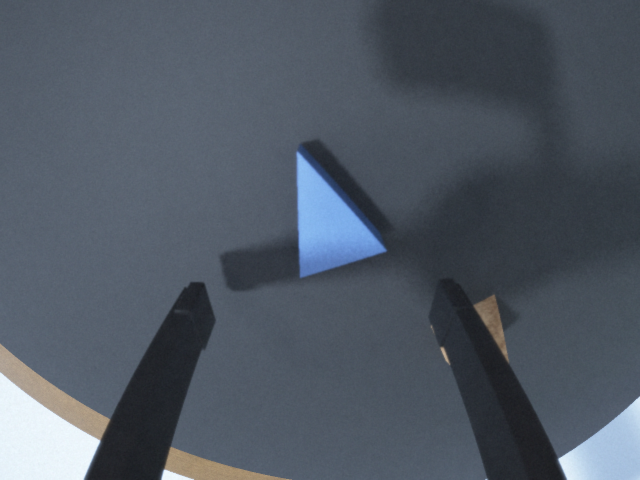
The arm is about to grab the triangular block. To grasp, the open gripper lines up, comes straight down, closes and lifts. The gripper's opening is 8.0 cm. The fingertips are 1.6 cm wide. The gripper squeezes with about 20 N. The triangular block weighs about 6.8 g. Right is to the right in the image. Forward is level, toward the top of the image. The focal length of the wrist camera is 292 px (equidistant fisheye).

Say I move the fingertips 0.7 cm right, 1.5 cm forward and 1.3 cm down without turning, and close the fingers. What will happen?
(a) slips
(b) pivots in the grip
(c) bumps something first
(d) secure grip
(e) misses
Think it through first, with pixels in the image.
Open fingertips: (231, 246) and (446, 243)
Their height above the table: 0.3 cm
Way in: clear.
The fingers overlap it by 0.9 cm from their tips.
Width at the pads: 2.8 cm
Once gripped, the pads press on it head-on.
Weight: about 6.8 g
Center of mass: (328, 222), 1.0 cm horizontally from the middle of where it's gripped
The pads can hold that.
Answer: d
